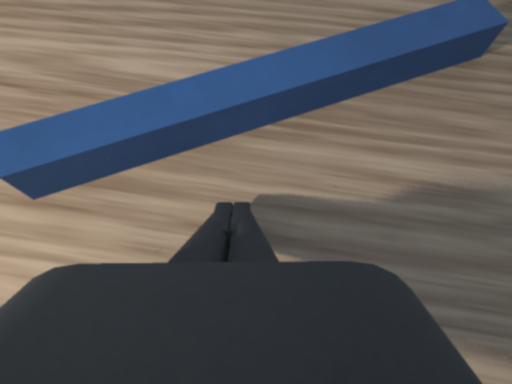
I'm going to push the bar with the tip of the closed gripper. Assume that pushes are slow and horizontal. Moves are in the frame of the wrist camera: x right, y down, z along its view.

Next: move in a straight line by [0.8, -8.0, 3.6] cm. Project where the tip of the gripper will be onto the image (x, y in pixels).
[250, 77]

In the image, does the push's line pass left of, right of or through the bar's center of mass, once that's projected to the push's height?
Left of it

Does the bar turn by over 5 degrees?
Yes.

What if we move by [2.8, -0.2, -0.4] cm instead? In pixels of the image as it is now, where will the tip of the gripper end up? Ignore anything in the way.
[293, 218]

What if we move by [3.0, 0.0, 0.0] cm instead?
[297, 221]
